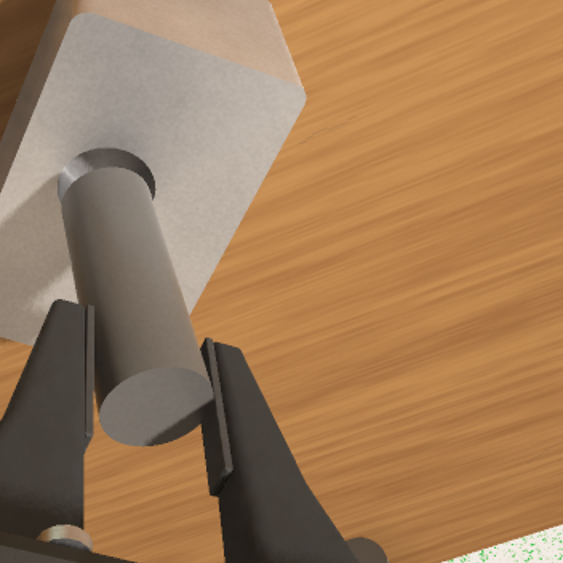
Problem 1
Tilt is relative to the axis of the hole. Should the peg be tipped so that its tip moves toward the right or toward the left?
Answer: Its tip should move toward the right.
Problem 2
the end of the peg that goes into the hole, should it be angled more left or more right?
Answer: right
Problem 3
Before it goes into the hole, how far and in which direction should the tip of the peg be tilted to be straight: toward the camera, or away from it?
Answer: 4° away from the camera
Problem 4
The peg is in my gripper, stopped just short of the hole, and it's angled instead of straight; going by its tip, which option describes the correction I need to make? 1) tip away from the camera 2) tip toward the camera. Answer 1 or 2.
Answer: 1
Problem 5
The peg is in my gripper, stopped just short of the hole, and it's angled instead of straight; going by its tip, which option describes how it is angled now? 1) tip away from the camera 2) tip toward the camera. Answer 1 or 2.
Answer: 2
